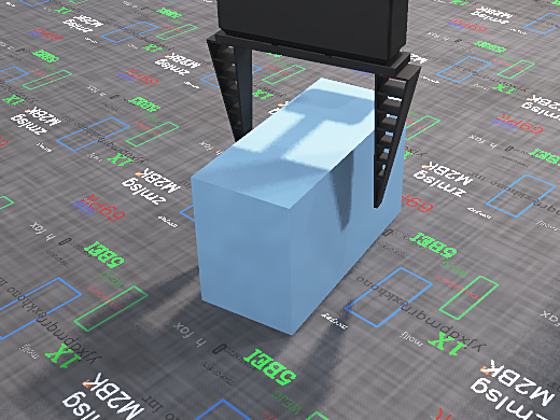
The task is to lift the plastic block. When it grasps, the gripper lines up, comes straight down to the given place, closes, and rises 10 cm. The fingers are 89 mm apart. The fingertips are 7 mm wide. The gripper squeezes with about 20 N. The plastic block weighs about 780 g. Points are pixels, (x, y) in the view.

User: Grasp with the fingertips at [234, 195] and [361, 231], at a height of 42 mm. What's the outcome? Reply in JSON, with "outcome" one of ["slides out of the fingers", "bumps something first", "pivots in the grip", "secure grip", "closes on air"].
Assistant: {"outcome": "secure grip"}
